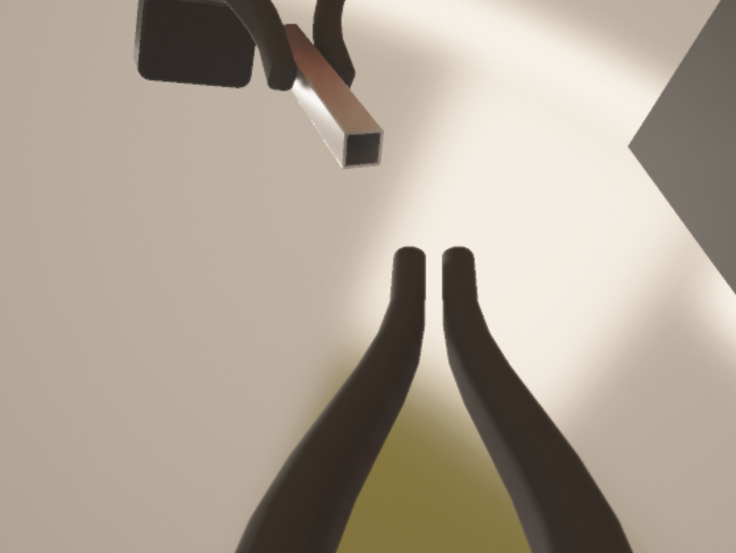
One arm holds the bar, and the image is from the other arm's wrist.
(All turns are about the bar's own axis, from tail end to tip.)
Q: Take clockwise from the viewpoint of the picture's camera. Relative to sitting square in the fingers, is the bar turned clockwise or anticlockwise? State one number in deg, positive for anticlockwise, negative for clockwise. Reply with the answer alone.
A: 9
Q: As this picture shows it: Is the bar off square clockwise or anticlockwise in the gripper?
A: anticlockwise
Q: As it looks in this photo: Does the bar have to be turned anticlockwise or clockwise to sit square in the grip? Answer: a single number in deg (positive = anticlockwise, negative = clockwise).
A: -9
